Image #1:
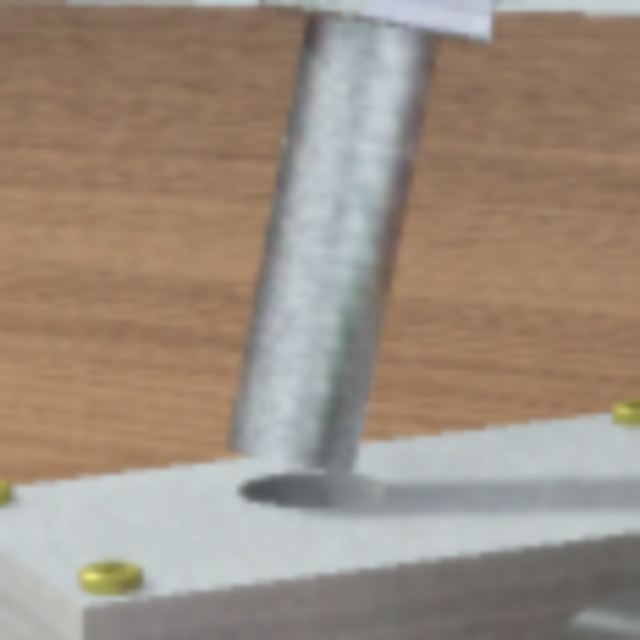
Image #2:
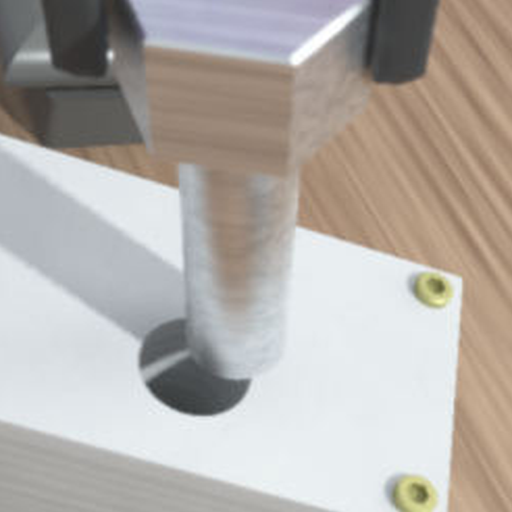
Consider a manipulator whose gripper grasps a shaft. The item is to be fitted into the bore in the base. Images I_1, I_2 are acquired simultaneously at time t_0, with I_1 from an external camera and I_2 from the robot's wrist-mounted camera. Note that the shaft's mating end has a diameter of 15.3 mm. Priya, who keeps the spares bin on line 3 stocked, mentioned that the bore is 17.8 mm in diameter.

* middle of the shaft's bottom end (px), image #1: [289, 457]
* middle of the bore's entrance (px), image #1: [313, 489]
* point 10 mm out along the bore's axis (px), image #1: [312, 406]
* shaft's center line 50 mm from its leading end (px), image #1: [374, 23]
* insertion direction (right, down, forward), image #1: [0.05, 0.95, 0.30]
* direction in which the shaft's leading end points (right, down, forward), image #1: [-0.16, 0.97, 0.20]
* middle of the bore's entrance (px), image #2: [195, 366]
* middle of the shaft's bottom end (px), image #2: [237, 337]
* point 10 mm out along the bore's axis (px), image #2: [210, 329]
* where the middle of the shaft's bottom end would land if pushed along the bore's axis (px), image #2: [229, 355]
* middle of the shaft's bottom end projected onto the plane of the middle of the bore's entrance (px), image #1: [289, 500]
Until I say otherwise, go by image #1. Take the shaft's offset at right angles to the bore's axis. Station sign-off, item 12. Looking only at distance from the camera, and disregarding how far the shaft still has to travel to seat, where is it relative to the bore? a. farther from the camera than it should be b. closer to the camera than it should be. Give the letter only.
b
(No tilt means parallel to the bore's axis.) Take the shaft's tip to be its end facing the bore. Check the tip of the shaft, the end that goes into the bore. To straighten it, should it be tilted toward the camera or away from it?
Away from it
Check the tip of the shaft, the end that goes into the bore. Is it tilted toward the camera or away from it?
Toward the camera
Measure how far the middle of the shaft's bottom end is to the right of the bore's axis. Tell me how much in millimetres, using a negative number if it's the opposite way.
-3
